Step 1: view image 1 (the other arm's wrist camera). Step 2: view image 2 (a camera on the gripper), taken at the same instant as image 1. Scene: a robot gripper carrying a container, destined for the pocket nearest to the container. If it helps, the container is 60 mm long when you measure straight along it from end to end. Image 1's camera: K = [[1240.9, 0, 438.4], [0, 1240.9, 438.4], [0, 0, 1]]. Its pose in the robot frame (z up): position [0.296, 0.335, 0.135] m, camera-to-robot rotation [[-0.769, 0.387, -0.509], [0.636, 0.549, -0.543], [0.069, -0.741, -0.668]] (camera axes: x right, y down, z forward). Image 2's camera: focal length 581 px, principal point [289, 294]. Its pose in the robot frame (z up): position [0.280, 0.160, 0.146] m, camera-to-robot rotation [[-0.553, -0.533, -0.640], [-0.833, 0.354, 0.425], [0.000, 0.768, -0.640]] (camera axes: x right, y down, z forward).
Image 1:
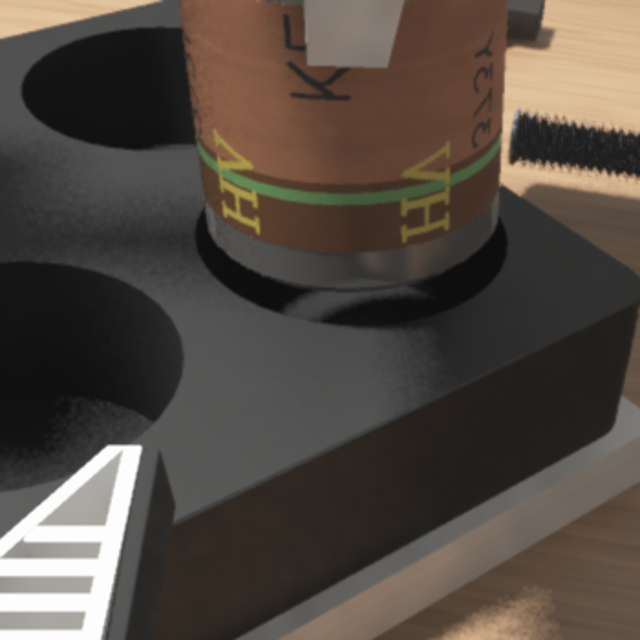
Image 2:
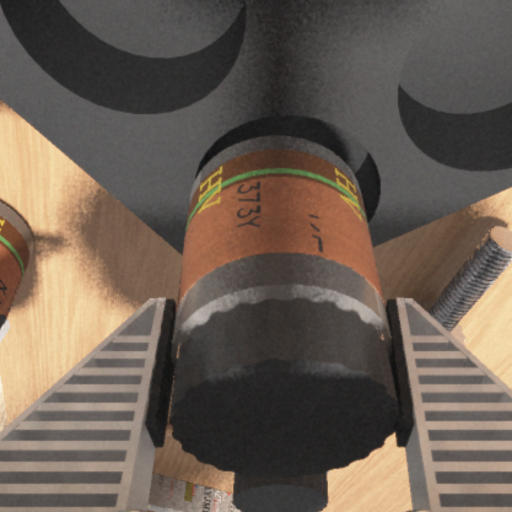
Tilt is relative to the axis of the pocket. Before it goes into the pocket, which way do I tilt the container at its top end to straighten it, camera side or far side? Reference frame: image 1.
Camera side
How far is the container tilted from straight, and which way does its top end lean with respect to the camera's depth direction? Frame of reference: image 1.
2 degrees, top end away from the camera
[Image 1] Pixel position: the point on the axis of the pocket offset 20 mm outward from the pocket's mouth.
[356, 105]
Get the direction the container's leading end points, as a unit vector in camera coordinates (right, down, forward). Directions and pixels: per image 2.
[-0.04, -0.73, 0.68]
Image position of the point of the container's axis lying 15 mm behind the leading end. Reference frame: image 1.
[350, 122]
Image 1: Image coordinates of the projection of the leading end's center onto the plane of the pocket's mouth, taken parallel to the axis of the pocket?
[353, 242]
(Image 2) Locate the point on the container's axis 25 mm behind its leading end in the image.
[279, 280]
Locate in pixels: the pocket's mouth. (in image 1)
[353, 231]
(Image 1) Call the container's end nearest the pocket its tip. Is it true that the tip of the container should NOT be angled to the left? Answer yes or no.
no
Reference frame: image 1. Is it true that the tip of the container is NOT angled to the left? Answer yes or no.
yes
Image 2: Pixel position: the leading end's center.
[276, 205]
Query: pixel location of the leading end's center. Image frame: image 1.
[354, 220]
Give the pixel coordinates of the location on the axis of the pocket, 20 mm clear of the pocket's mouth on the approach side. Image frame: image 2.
[287, 255]
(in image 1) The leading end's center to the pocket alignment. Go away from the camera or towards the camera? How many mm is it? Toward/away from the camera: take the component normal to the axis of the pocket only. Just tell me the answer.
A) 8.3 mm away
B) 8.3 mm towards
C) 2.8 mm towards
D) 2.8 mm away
D
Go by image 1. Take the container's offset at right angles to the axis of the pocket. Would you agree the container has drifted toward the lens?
Yes
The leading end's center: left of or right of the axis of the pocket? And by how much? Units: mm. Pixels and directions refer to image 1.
0.1 mm right
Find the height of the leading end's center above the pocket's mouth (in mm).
3.6
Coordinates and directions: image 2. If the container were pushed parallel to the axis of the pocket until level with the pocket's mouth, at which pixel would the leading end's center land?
[276, 196]
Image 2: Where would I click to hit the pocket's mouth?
[287, 196]
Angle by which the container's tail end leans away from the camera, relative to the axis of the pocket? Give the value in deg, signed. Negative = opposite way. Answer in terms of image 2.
-3
